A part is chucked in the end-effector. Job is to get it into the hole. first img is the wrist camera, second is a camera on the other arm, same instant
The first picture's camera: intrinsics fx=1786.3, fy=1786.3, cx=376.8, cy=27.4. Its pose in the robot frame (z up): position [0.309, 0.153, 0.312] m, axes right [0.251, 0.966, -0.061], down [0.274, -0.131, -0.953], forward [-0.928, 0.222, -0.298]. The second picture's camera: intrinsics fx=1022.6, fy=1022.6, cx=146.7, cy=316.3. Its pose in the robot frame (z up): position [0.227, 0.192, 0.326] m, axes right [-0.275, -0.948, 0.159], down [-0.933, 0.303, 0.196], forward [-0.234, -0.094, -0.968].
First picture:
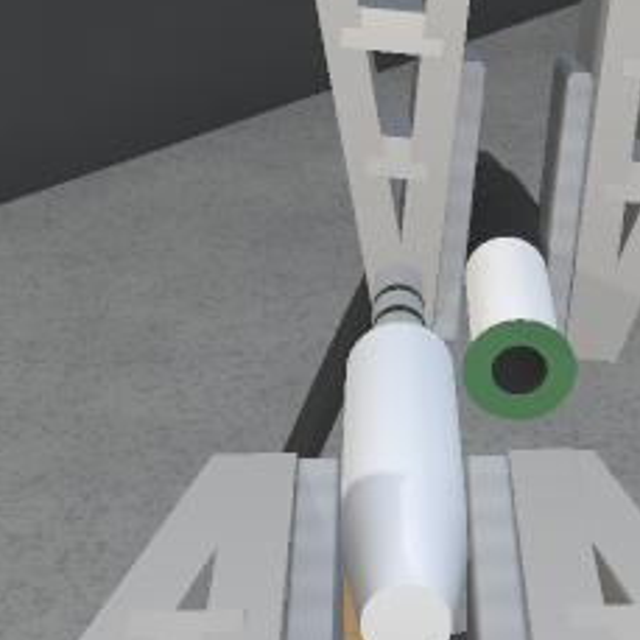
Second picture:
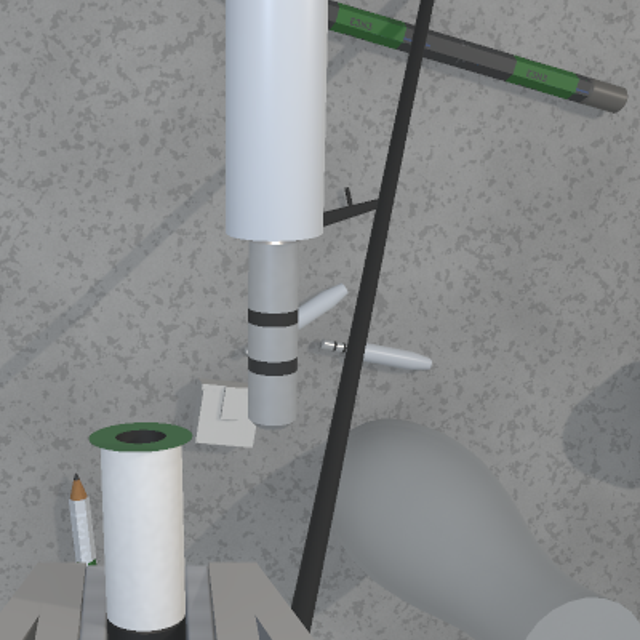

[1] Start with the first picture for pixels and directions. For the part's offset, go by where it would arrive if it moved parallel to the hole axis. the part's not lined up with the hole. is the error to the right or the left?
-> to the left
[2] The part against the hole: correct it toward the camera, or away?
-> away
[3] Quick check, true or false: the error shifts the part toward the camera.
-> True
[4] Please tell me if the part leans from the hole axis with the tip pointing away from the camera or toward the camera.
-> away
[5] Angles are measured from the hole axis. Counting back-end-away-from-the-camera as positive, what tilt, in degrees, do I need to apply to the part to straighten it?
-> 5 degrees
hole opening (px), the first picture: [519, 370]
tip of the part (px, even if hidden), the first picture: [397, 283]
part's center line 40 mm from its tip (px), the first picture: [405, 609]
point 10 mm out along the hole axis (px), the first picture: [530, 446]
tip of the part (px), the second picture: [272, 423]
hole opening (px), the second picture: [140, 436]
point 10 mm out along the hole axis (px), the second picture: [136, 313]
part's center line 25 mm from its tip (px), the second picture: [275, 68]
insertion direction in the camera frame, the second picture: [0.03, 0.99, 0.17]
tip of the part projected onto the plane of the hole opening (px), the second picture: [272, 462]
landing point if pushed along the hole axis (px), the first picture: [397, 264]
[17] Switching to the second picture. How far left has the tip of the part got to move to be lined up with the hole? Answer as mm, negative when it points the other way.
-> 10.0
